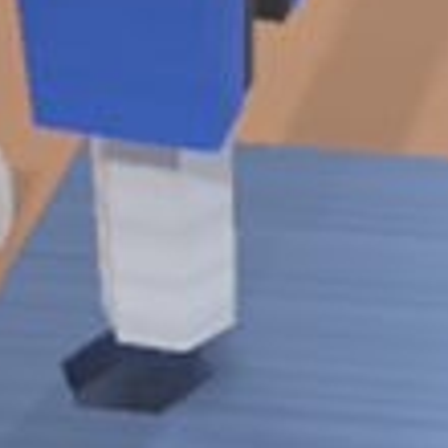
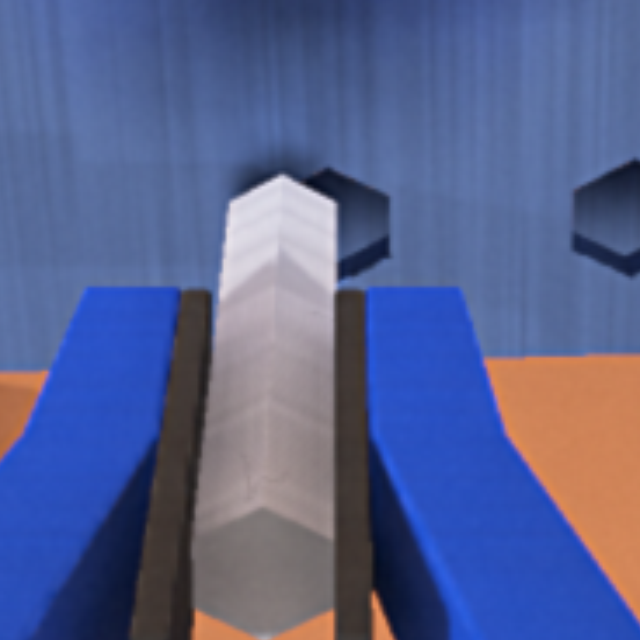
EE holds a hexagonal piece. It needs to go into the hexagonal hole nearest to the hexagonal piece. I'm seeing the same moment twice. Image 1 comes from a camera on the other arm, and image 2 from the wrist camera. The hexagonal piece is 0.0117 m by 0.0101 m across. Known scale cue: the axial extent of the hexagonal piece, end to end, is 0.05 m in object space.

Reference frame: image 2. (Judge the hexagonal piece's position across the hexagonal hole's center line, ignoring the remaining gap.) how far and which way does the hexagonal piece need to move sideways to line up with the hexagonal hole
5 mm right
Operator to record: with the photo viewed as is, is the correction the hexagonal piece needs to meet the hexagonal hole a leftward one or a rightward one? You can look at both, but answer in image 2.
Rightward
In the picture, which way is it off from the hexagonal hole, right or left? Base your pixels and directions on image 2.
left
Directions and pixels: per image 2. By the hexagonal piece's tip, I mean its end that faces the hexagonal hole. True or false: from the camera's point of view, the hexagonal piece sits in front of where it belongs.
True
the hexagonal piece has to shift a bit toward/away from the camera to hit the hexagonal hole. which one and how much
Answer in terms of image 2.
away, 2 mm
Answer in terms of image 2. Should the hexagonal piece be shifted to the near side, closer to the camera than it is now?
No
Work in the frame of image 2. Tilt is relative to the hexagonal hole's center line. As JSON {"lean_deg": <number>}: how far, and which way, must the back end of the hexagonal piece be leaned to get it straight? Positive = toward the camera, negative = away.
{"lean_deg": -4}
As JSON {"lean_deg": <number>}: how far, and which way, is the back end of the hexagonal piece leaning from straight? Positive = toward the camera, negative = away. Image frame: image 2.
{"lean_deg": 4}
